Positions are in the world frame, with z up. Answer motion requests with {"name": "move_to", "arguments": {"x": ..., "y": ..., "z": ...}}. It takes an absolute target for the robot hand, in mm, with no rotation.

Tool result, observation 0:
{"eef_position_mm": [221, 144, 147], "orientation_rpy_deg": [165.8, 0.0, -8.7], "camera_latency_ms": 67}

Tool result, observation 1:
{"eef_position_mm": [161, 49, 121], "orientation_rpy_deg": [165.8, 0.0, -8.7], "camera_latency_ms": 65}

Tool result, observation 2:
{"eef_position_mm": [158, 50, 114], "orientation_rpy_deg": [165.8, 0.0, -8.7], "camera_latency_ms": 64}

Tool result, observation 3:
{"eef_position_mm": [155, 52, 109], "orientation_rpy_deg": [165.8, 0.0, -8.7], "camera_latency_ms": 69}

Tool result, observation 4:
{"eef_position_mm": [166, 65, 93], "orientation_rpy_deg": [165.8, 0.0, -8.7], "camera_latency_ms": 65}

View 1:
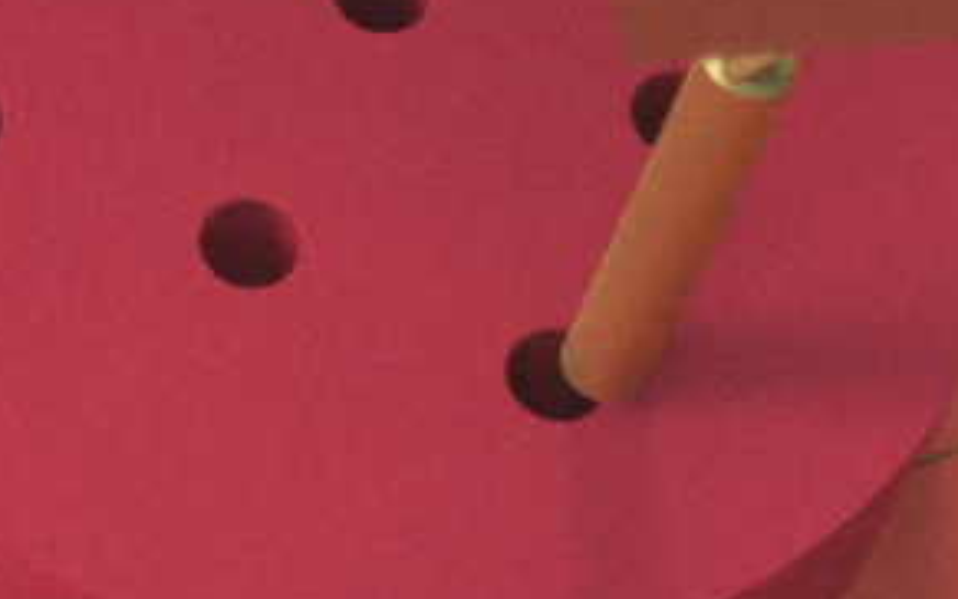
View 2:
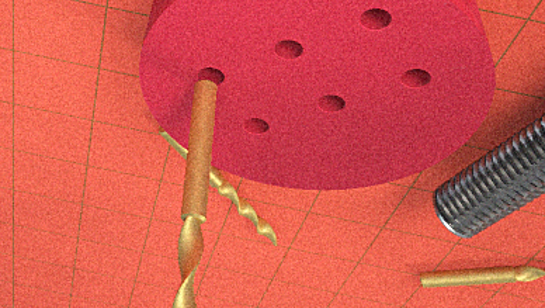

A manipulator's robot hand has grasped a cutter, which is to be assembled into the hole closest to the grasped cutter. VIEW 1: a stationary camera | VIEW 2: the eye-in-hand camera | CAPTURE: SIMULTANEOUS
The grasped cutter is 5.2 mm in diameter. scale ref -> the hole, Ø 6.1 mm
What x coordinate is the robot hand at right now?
166
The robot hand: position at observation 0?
[221, 144, 147]
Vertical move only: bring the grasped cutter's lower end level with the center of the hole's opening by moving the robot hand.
{"name": "move_to", "arguments": {"x": 166, "y": 65, "z": 93}}
